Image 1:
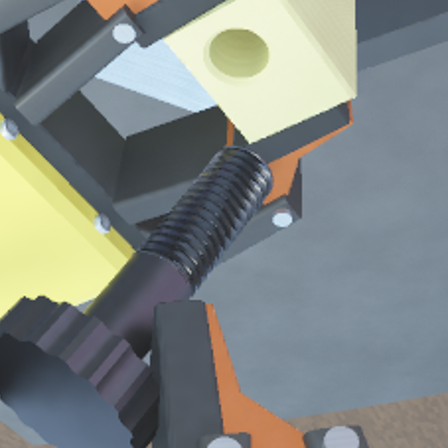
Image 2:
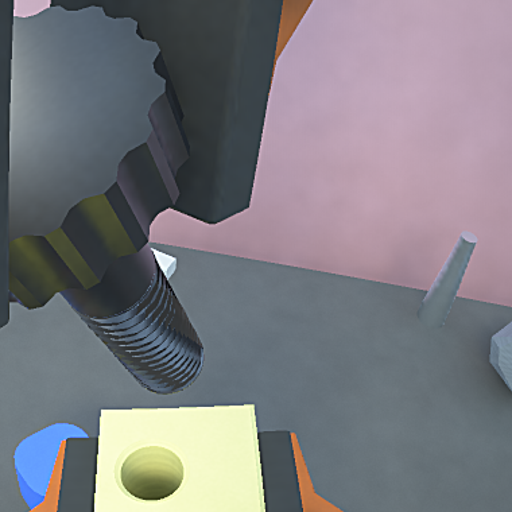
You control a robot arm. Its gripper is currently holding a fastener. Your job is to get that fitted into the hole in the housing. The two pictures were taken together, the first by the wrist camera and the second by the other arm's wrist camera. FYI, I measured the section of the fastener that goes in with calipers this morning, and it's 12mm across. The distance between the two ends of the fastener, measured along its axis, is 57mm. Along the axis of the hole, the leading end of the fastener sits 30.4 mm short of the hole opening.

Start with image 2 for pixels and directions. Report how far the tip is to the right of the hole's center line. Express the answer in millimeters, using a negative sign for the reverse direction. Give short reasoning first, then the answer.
Tip at (168, 360), hole at (151, 469)
Gap along the axis ≈ 30.4 mm
Pushed straight in, it lands at (173, 458)
Its miss has a component of 22.1 px right
Scale that way ≈ 5.13 px/mm
Offset = 22.1 / 5.13 = 4.3 mm
Final answer: 4.3

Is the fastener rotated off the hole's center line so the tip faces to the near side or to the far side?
Far side

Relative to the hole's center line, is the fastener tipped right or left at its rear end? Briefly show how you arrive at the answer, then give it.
Tip at (168, 360)
50 mm back along its center line: (31, 162)
If it were straight, that would be at (148, 55)
The difference has a component of 119.9 px left
At about 10.13 px/mm, that's 119.9 / 10.13 = 11.8 mm
Its rear end leans asin(11.8 / 50) = 14° that way, so its tip points right
Final answer: Left

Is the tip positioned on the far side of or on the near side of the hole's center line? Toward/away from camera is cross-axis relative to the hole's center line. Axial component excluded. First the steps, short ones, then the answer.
Image 2: tip at (168, 360), hole at (151, 469)
Image 1: tip at (245, 170), hole at (238, 57)
Let g be the gap along the axis, d the offset away from image 2's camera, and s the offset to the right in image 2
s ≈ 4.3 mm
In image 2 it looks 16.8 mm out along the axis: 0.5 g + 0.87 d - 0.03 s = 16.8
In image 1 it looks 19.5 mm out along the axis: 0.6 g - 0.57 d + 0.56 s = 19.5
Solving: g = 30.4 mm, d = 2.0 mm
Final answer: Far side
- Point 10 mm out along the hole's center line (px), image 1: (233, 88)
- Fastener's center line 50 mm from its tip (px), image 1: (81, 373)
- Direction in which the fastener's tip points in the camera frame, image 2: [0.31, 0.46, 0.83]
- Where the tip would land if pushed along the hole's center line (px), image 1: (259, 66)

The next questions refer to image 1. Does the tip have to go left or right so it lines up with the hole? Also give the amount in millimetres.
Left, 4.6 mm
